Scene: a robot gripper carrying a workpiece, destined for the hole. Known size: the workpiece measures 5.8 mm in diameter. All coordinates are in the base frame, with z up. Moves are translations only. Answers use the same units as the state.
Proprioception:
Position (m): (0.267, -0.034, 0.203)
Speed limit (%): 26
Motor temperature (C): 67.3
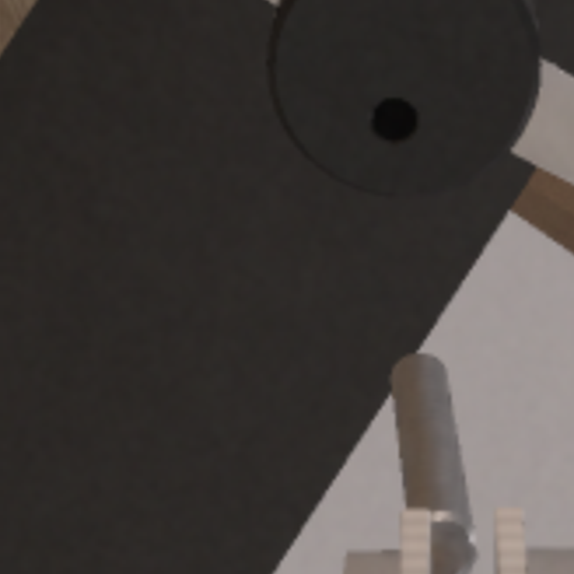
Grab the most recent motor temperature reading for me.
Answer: 67.3 C
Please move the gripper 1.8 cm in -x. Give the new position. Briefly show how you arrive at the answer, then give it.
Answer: Now at (0.267, -0.034, 0.203)
Move by (-0.018, 0.000, 0.000)
x: 0.267 - 0.018 = 0.249
y: -0.034 + 0.000 = -0.034
z: 0.203 + 0.000 = 0.203
=> (0.249, -0.034, 0.203)
